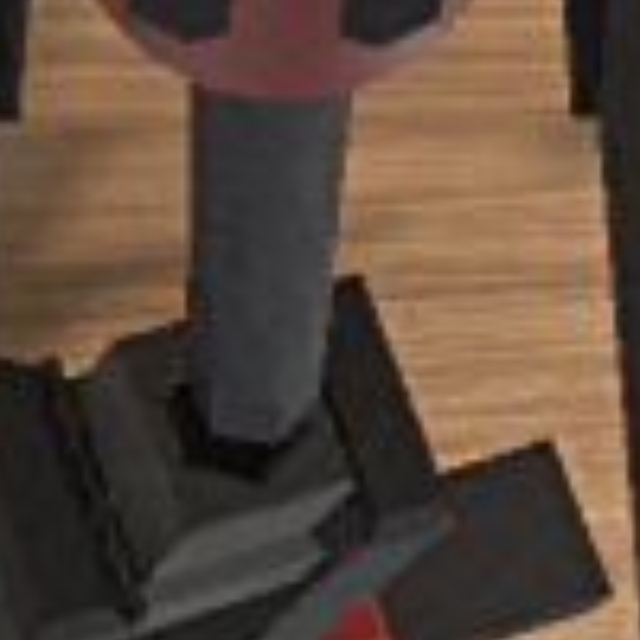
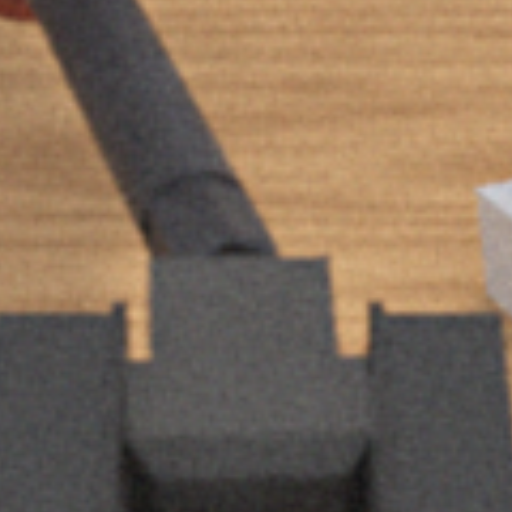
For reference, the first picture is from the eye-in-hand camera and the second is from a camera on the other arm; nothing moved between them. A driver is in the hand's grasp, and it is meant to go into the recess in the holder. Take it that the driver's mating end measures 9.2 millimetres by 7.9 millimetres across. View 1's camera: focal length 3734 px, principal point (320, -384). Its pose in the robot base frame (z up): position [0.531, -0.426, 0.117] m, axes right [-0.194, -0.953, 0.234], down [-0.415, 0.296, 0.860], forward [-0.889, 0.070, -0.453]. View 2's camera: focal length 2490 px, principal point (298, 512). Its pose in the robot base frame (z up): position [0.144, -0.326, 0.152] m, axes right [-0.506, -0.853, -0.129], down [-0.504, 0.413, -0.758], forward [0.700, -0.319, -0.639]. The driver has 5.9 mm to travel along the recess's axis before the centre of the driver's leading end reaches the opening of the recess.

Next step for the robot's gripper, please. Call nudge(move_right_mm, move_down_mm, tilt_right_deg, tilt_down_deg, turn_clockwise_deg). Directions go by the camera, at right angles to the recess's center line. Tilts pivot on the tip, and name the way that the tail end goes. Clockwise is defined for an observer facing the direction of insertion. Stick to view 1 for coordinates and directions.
nudge(0.3, -0.2, 14, 1, 0)
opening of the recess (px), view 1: (234, 410)
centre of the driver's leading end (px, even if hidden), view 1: (253, 385)
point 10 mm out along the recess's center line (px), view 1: (273, 365)
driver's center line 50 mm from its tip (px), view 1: (271, 89)
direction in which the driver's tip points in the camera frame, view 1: [-0.04, 0.51, 0.86]
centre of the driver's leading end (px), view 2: (231, 286)
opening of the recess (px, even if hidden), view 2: (238, 334)
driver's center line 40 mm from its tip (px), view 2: (115, 64)
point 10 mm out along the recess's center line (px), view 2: (233, 255)
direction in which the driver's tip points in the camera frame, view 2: [0.27, 0.56, -0.78]
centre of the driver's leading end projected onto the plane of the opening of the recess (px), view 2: (233, 334)
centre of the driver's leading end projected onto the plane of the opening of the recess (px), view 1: (230, 412)
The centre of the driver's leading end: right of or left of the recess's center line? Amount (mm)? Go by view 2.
left, 0.3 mm
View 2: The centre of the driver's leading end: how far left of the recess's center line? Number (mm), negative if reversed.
0.3
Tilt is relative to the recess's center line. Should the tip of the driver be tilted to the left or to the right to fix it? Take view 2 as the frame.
The tip should be tilted to the left.
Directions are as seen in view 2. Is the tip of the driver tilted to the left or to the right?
The tip is tilted to the right.
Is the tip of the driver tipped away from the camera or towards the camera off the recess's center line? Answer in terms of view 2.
towards
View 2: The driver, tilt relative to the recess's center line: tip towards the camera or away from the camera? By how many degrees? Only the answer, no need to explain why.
towards, 5°
